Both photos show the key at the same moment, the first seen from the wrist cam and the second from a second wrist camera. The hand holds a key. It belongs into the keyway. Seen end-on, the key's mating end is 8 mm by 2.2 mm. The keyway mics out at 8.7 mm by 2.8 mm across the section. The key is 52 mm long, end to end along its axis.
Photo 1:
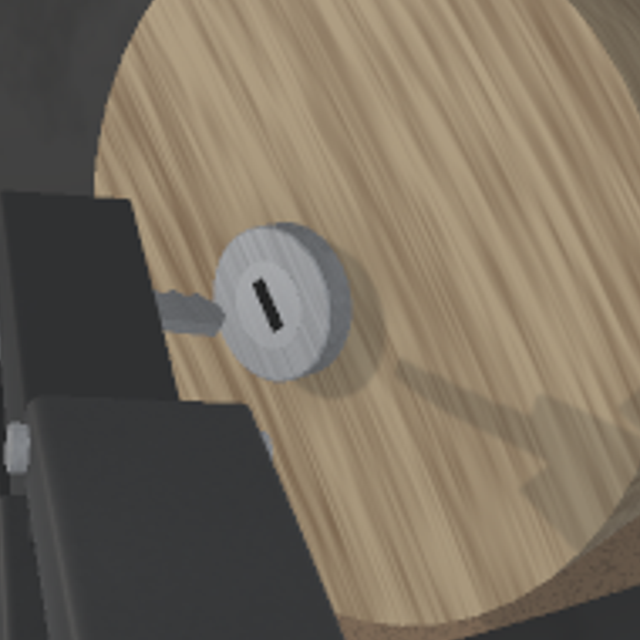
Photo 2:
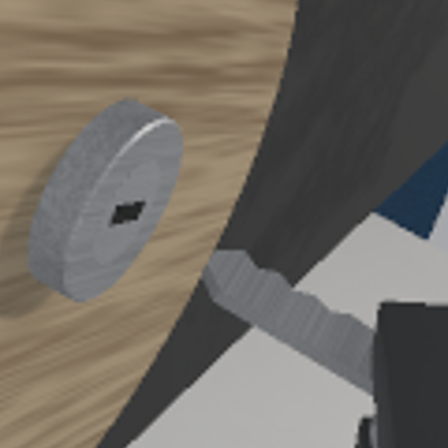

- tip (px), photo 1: (218, 315)
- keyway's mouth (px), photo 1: (268, 305)
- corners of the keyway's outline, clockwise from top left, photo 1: (251, 284), (262, 276), (284, 326), (273, 333)
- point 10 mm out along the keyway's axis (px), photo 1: (225, 315)
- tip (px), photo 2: (207, 262)
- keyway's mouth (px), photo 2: (127, 212)
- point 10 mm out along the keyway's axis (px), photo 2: (196, 251)
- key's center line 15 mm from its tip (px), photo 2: (315, 327)
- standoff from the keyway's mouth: 11.8 mm
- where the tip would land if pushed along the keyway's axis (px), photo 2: (126, 217)
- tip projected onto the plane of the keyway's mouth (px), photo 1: (270, 302)

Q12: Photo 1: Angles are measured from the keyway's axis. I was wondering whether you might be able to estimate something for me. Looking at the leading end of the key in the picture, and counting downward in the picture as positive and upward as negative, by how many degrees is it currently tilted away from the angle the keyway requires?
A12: +14°

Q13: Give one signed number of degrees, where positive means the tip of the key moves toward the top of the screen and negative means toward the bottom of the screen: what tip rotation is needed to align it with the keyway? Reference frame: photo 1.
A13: 14

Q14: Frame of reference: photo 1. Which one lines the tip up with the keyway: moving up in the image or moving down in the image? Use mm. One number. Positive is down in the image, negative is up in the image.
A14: +0.3

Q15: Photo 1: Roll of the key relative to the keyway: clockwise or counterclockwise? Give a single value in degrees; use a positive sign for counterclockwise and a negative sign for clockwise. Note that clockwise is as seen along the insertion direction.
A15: +27

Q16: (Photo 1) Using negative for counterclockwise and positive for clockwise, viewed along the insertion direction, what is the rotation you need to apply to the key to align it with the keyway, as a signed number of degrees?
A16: +27°
